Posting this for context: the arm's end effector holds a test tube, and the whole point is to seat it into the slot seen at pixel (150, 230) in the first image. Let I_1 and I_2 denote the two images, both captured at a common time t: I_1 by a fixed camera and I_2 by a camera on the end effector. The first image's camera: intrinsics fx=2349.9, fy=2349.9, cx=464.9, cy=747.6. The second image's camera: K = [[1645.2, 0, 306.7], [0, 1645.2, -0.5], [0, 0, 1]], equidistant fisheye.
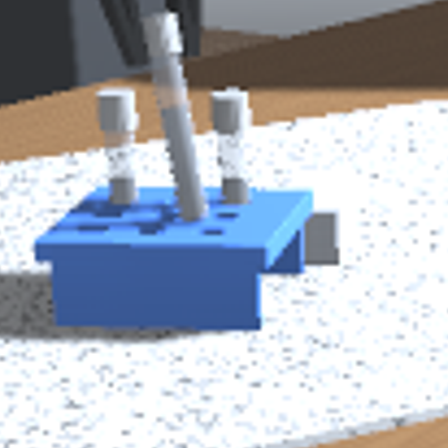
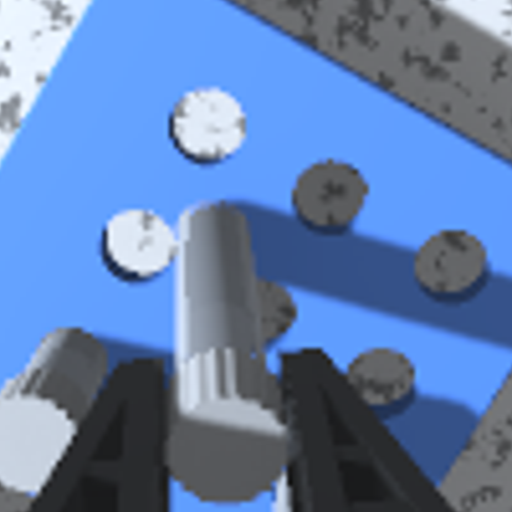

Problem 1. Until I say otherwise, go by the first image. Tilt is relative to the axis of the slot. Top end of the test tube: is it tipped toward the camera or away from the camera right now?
away

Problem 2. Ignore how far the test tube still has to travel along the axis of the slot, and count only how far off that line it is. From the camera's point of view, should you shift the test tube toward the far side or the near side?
The near side

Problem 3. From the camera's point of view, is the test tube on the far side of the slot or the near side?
The far side

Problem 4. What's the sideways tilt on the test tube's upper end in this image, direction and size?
Left, 7°

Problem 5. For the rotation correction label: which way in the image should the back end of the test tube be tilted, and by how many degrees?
Right, 7°

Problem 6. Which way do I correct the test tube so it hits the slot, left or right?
left

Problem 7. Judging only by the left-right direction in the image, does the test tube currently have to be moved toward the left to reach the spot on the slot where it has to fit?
Yes

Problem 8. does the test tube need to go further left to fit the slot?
yes
